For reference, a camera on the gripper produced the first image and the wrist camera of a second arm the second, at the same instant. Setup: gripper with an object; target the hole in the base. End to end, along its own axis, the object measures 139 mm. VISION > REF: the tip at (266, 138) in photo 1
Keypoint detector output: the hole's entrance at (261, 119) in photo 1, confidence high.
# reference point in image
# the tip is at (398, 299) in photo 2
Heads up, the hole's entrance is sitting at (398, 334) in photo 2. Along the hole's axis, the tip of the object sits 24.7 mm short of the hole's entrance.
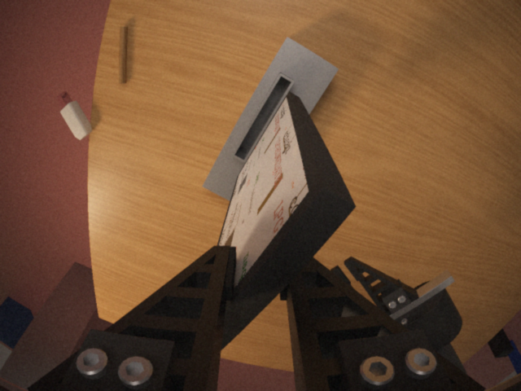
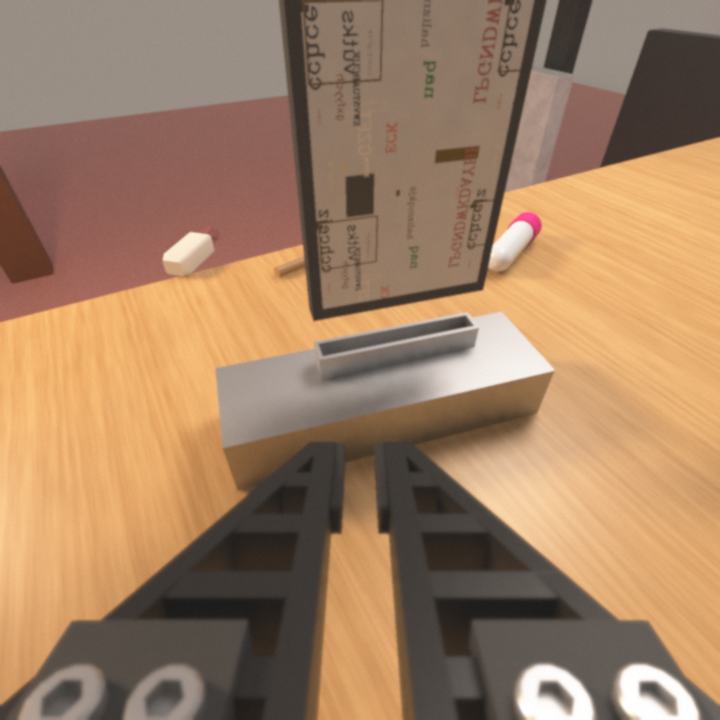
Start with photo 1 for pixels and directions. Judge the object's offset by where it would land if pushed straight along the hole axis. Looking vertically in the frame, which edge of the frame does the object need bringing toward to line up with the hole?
The top edge

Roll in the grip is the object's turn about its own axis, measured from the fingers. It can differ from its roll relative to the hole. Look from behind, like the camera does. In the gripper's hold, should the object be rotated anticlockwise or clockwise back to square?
It should be rotated anticlockwise by 30 degrees.

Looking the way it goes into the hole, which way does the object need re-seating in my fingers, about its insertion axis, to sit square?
Counterclockwise

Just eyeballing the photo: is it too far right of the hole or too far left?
It's too far right.

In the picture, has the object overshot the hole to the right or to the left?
It has overshot to the right.

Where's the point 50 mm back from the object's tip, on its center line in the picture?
(263, 166)

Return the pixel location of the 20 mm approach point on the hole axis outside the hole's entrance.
(260, 125)

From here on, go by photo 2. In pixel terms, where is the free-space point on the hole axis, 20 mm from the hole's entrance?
(400, 297)

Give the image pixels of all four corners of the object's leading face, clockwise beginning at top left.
(309, 309), (474, 280), (483, 290), (313, 321)

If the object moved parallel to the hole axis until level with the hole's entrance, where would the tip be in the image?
(395, 347)

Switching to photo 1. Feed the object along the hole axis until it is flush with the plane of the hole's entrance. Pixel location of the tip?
(267, 129)
